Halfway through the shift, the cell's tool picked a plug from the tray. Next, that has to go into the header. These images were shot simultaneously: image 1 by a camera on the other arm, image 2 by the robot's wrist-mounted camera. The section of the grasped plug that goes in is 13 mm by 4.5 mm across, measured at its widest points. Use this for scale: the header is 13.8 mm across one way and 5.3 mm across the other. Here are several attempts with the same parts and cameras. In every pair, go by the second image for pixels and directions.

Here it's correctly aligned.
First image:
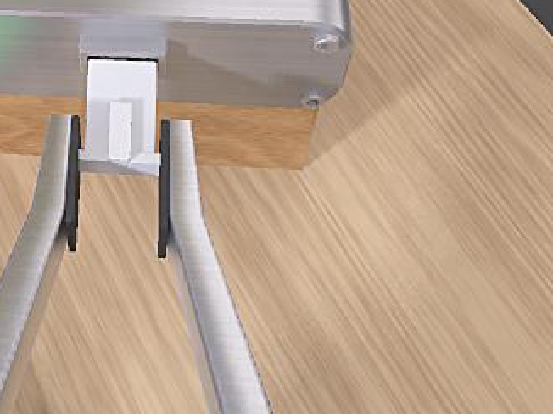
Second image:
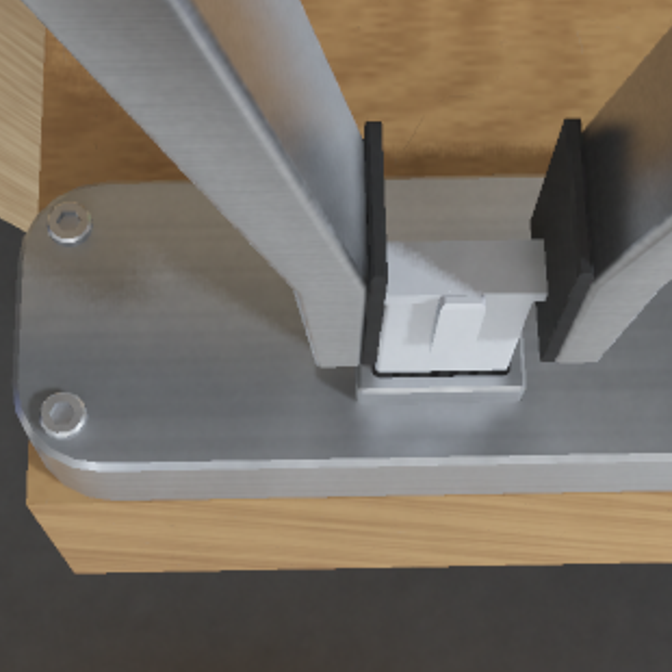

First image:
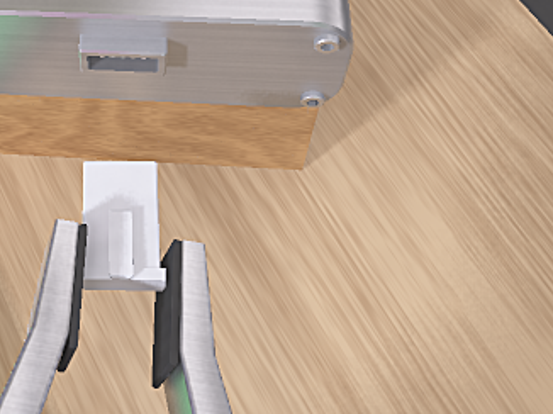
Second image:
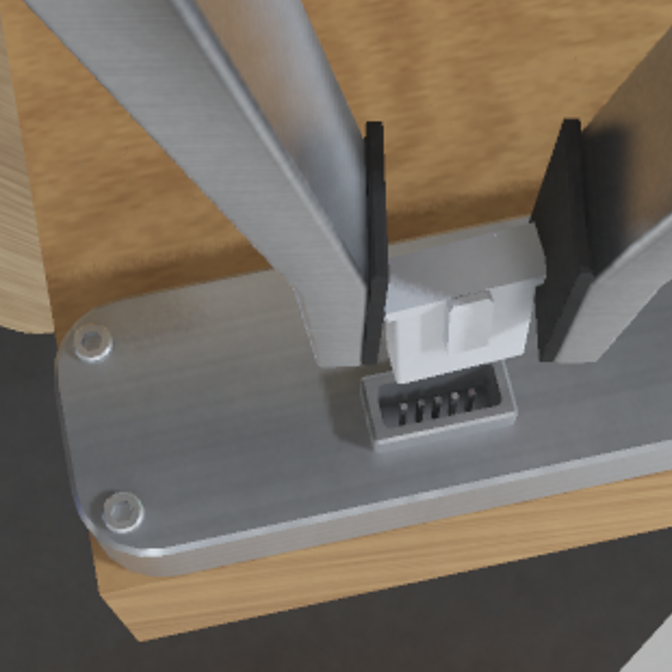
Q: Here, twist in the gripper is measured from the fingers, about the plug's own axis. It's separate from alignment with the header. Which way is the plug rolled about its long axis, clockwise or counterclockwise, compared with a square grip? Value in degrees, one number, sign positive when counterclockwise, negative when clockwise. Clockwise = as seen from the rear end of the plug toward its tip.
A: +12.2
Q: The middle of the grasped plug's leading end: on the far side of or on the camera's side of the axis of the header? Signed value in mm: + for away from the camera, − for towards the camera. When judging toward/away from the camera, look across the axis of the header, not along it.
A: -2.3
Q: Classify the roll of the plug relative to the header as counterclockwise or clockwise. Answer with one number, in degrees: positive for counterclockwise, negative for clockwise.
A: +1.3
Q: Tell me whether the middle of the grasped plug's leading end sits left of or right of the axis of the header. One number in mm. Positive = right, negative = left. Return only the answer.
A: +0.8
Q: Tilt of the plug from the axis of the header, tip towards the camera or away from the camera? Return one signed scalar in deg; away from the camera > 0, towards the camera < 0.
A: +0.7
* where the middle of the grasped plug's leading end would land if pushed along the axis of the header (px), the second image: (441, 415)

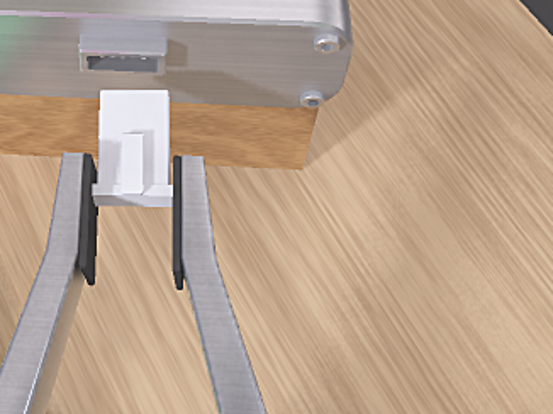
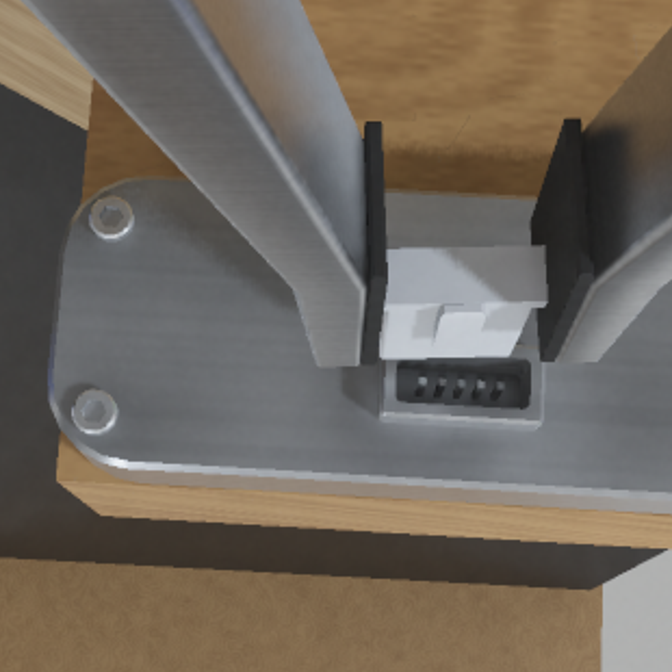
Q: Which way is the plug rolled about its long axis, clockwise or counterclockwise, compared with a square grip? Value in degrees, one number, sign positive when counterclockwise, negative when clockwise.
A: 0.0
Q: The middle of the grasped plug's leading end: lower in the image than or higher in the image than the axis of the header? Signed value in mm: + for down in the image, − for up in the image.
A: -3.5
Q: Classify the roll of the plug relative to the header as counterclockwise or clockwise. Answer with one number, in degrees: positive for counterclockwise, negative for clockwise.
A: +4.5
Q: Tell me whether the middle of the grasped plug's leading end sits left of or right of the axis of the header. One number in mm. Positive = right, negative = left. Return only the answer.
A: -2.3
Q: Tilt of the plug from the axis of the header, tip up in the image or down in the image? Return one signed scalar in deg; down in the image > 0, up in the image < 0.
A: +1.6
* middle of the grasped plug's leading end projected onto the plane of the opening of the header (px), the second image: (440, 346)

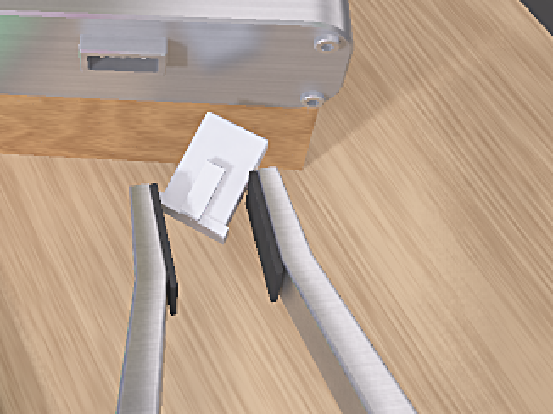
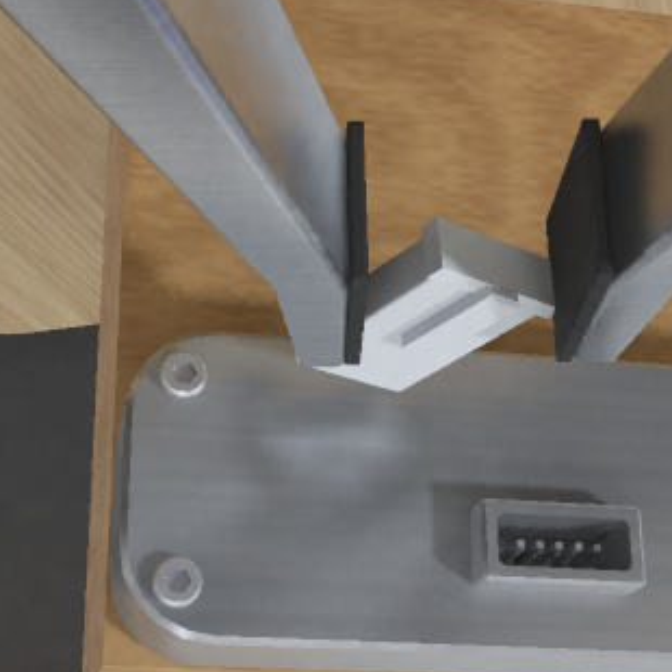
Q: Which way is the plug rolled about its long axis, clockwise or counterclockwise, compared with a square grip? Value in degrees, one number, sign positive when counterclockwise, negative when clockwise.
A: +3.3
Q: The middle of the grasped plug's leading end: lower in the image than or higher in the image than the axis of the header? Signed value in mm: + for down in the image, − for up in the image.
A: -16.0
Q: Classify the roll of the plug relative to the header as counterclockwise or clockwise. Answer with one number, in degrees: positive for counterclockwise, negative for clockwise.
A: +1.2
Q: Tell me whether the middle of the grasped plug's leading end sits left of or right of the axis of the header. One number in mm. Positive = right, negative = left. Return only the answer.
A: -22.8
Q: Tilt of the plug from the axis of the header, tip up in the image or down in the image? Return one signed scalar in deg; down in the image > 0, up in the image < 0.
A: +6.3
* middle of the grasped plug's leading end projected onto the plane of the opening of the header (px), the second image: (337, 373)
